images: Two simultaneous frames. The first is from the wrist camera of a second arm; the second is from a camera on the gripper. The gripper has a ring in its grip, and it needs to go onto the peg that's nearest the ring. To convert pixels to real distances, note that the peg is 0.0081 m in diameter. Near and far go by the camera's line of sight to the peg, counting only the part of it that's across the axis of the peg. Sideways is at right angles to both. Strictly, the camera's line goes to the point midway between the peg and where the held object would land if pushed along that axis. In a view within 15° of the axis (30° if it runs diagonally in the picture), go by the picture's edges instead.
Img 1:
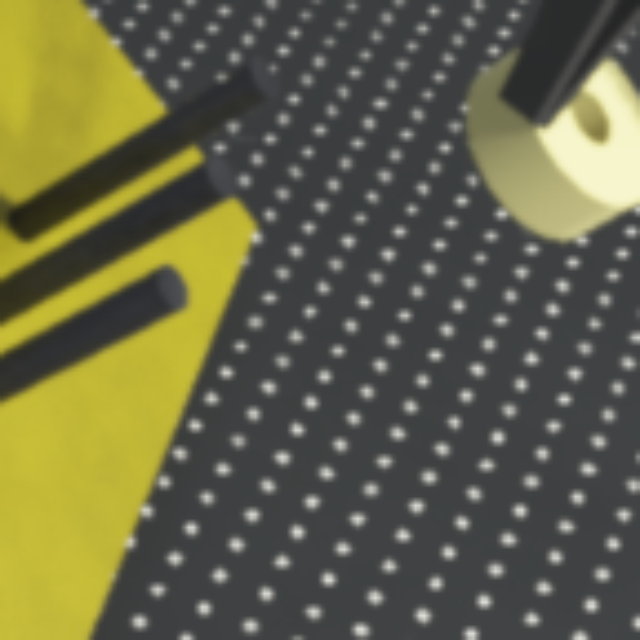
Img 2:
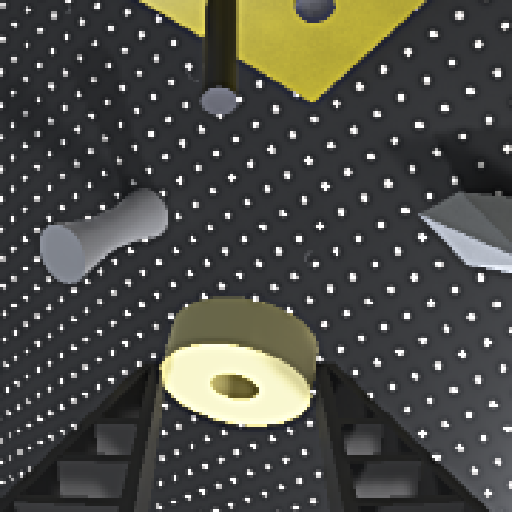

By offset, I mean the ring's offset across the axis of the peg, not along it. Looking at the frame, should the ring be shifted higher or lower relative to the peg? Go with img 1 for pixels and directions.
Higher
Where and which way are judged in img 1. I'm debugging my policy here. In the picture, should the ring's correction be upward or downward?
Upward
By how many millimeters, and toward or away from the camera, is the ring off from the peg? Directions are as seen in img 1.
2 mm away from the camera.
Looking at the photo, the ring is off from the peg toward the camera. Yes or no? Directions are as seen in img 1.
No
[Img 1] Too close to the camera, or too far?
Too far.
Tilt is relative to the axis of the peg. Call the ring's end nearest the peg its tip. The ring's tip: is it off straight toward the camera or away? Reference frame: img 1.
Away, by 9°.
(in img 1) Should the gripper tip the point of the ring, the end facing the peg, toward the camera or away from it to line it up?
Toward the camera
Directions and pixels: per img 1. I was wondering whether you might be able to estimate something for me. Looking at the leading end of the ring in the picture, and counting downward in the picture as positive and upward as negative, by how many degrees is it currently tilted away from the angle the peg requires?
+5°
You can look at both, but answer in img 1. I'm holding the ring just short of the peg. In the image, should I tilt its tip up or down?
Up
